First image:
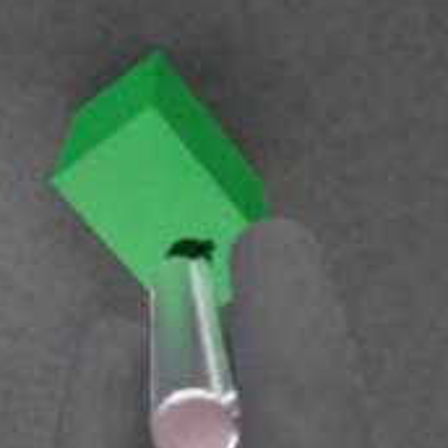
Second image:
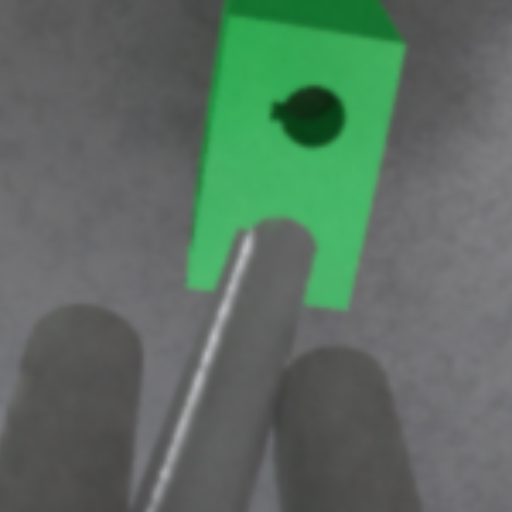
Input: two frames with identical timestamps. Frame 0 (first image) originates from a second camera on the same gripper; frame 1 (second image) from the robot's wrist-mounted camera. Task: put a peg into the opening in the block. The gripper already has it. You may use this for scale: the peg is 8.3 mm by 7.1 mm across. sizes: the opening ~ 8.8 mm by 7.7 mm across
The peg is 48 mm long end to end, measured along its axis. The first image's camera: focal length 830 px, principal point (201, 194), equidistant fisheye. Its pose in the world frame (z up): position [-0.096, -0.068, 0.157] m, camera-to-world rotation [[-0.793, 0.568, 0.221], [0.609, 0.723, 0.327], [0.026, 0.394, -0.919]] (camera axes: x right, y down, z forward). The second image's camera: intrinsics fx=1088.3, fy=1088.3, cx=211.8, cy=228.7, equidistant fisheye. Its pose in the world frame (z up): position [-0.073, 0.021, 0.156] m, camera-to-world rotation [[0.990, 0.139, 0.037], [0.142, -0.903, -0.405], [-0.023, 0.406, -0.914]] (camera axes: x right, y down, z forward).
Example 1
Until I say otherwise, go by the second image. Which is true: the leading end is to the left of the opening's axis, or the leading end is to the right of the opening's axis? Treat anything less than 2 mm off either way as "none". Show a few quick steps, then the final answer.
Leading end at (282, 245), opening at (313, 117)
Gap along the axis ≈ 21.1 mm
Pushed straight in, it lands at (275, 170)
Its miss has a component of 44.8 px left
Scale that way ≈ 8.53 px/mm
Offset = 44.8 / 8.53 = 5.3 mm
Answer: left
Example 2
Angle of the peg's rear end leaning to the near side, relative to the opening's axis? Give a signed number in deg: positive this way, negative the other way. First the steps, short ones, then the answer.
Leading end at (282, 245)
30 mm back along its center line: (218, 450)
If it were straight, that would be at (295, 410)
The difference has a component of 36.6 px to the far side
At about 10.65 px/mm, that's 36.6 / 10.65 = 3.4 mm
Its rear end leans asin(3.4 / 30) = 7° that way, so its leading end points to the near side
Answer: -7
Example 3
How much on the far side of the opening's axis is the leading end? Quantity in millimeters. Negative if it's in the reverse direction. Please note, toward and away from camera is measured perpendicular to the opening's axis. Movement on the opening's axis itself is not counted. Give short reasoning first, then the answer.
The second image: leading end at (282, 245), opening at (313, 117)
The first image: leading end at (177, 281), opening at (189, 259)
Let g be the gap along the axis, d the offset away from the second image's camera, and s the offset to the right in the second image
s ≈ -5.3 mm
In the second image it looks 11.9 mm out along the axis: 0.32 g + 0.95 d + 0.06 s = 11.9
In the first image it looks 3.0 mm out along the axis: 0.46 g - 0.52 d + 0.72 s = 3.0
Solving: g = 21.3 mm, d = 5.7 mm
Answer: 5.7
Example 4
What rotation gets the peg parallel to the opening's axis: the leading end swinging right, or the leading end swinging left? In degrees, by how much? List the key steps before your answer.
Leading end at (282, 245)
30 mm back along its center line: (218, 450)
If it were straight, that would be at (295, 410)
The difference has a component of 84.2 px left
At about 12.93 px/mm, that's 84.2 / 12.93 = 6.5 mm
Its rear end leans asin(6.5 / 30) = 13° that way, so its leading end points right
Answer: 13° left
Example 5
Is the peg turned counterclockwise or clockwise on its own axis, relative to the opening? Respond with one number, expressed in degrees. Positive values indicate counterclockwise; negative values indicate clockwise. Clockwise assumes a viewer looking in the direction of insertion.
-2
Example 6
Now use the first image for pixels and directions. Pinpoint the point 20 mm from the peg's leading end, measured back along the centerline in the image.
(182, 326)
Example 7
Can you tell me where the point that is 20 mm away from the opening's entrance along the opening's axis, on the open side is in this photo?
(190, 324)
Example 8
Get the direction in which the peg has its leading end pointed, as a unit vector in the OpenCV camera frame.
[-0.06, -0.16, 0.99]
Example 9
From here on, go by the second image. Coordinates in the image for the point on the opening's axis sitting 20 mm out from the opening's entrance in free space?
(326, 179)
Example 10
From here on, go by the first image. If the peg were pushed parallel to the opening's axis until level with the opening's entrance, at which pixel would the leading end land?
(177, 216)
